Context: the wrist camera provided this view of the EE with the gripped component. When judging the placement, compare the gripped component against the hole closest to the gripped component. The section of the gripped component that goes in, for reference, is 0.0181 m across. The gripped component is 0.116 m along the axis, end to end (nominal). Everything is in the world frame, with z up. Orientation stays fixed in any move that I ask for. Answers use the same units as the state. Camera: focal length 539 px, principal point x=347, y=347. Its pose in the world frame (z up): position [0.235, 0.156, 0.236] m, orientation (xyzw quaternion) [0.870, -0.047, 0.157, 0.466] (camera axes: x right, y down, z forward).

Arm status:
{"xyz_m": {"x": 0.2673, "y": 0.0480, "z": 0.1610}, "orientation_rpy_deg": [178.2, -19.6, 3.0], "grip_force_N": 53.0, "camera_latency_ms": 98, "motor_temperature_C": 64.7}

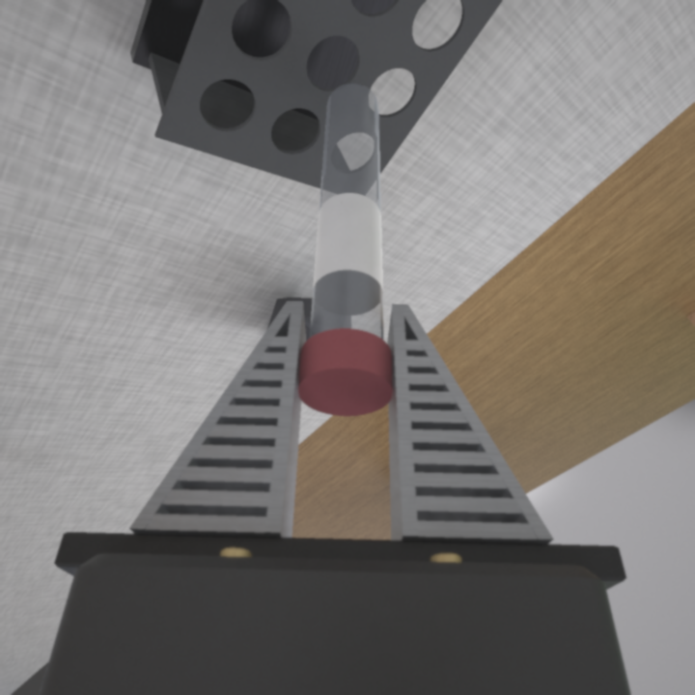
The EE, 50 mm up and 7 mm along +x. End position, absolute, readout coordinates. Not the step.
{"x": 0.2743, "y": 0.0480, "z": 0.2110}
